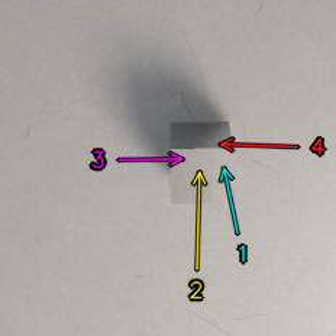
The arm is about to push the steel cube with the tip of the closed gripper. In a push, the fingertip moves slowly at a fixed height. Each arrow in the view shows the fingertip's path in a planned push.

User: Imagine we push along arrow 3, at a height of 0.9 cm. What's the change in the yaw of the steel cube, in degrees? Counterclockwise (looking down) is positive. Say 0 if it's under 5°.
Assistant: 0
